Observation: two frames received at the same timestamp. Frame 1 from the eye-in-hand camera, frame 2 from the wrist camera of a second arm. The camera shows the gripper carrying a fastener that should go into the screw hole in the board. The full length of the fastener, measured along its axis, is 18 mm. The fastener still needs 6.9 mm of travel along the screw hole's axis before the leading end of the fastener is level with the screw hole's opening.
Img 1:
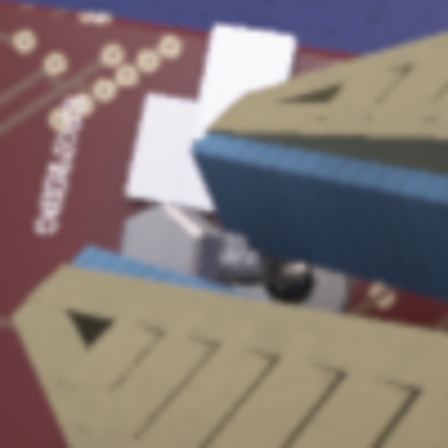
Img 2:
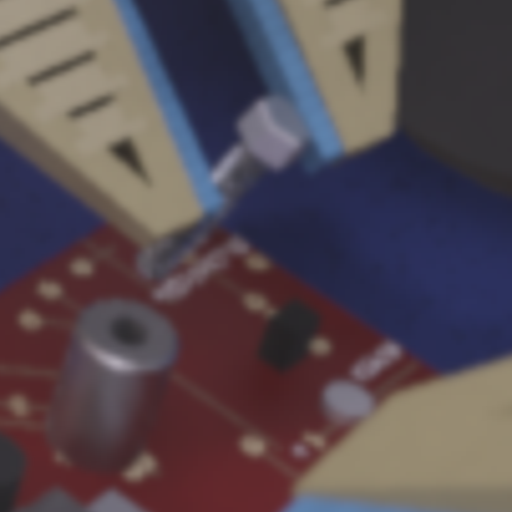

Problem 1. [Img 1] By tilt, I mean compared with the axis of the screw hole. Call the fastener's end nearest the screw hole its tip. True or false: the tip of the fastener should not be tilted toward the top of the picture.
True

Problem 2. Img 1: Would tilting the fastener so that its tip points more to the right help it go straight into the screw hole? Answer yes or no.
no

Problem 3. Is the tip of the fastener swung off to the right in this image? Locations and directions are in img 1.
Yes.
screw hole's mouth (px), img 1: [289, 281]
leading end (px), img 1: [285, 264]
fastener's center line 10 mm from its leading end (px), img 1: [222, 258]
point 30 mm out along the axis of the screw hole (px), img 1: [269, 181]
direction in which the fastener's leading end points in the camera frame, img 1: [0.47, 0.18, 0.87]
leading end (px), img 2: [150, 267]
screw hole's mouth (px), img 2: [129, 331]
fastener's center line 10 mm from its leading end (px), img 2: [223, 188]
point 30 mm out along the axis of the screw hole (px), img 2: [226, 35]
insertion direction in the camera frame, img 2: [-0.21, 0.73, 0.65]
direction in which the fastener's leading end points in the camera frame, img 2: [-0.54, 0.59, 0.60]
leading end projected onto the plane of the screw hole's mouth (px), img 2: [129, 331]
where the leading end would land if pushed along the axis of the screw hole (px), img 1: [289, 281]
